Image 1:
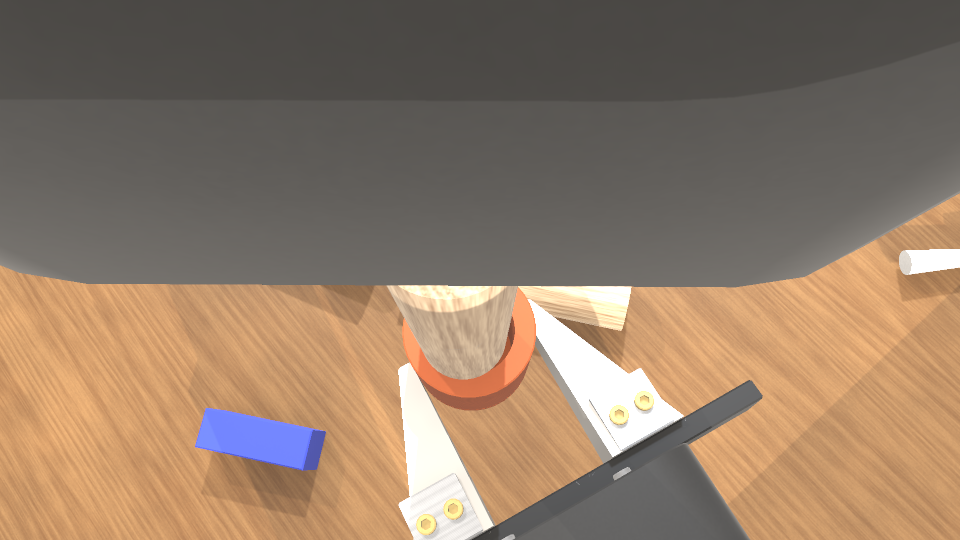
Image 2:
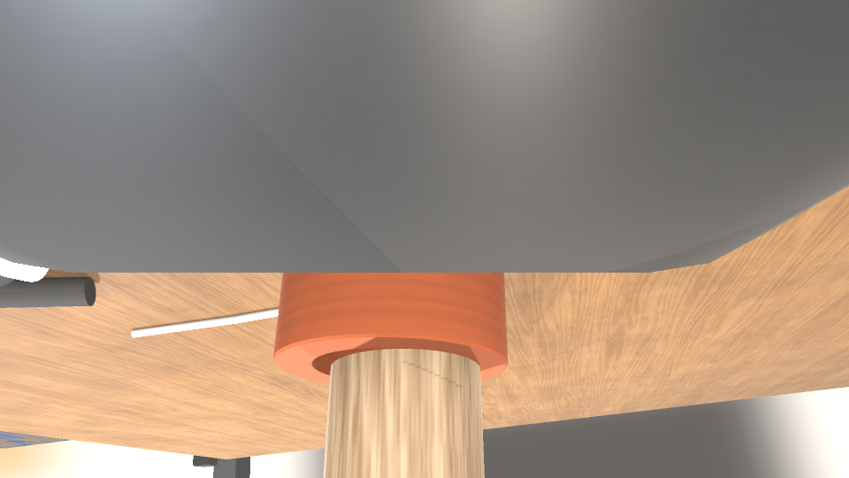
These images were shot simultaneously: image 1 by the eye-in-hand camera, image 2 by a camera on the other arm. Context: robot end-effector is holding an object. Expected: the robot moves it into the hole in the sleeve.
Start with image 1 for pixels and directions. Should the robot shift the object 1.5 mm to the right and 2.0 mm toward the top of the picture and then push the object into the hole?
No. Swing the object's rear end 2° toward the top of the picture, pivoting on its tip. Then make that move, and guide it straight in.
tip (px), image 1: [463, 336]
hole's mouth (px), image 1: [469, 329]
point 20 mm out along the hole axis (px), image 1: [467, 312]
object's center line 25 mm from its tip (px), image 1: [460, 318]
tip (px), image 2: [405, 370]
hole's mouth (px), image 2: [391, 367]
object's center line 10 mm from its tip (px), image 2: [404, 437]
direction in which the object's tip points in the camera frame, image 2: [0.00, -0.89, 0.45]
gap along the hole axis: 0.6 mm
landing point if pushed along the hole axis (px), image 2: [405, 366]
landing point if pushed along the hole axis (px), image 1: [463, 336]
